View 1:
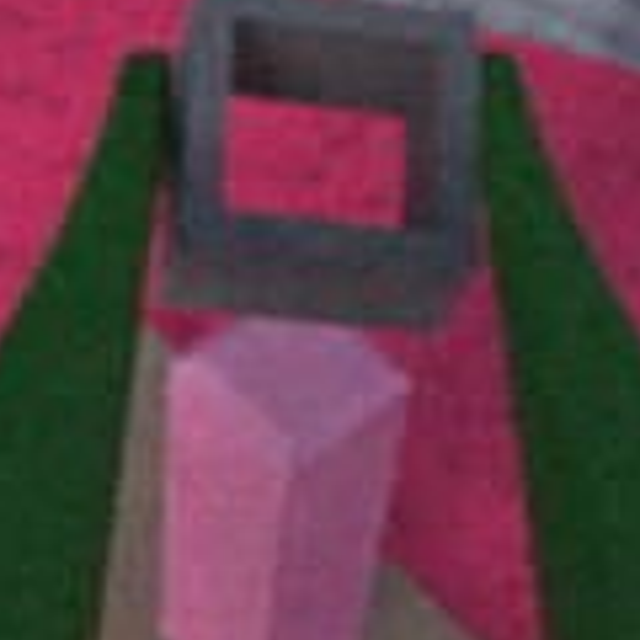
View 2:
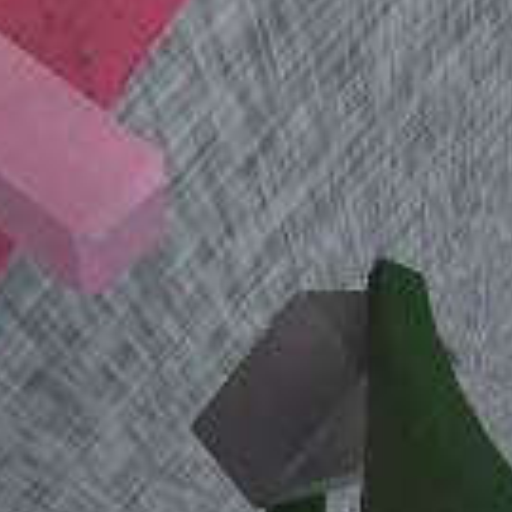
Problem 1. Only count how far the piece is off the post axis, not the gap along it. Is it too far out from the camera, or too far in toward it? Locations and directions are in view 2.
Too far in toward the camera, 1.2 mm.
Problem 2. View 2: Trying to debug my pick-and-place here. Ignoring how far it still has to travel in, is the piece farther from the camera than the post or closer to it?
Closer
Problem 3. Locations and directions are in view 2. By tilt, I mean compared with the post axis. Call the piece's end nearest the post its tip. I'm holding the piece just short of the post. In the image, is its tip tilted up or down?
Up
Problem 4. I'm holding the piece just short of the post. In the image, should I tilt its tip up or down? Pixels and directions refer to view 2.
Down
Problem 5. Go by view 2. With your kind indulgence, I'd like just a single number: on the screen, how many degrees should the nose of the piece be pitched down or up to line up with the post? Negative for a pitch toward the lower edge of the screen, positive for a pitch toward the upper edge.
-11°
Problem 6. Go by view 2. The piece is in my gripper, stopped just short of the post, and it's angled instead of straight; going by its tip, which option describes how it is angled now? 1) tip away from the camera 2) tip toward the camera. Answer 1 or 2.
1
